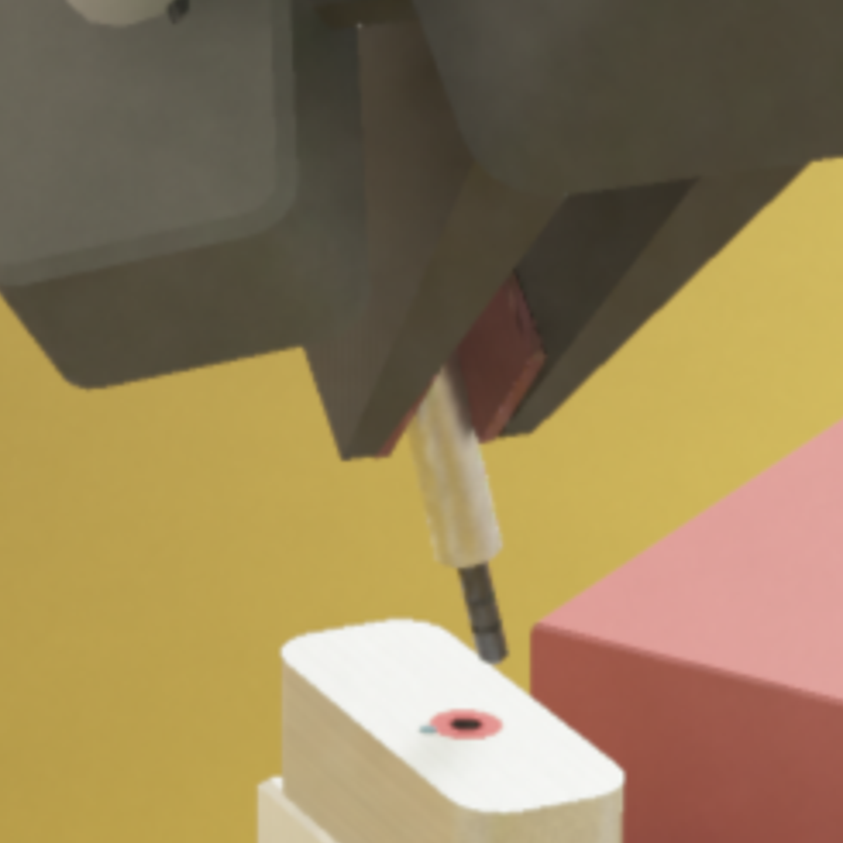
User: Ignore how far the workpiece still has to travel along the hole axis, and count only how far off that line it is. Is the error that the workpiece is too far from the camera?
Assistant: Yes
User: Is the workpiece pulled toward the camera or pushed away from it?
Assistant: pushed
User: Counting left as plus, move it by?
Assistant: 3.0 mm
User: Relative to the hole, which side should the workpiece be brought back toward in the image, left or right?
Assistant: Left
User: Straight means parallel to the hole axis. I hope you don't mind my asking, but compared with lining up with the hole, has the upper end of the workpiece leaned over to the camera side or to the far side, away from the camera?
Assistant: Camera side
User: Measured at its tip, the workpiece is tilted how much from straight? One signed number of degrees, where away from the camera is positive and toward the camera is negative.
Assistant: +6°
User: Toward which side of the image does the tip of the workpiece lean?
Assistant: Right
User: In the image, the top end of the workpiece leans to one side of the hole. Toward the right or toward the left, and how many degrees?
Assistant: Toward the left, 12°
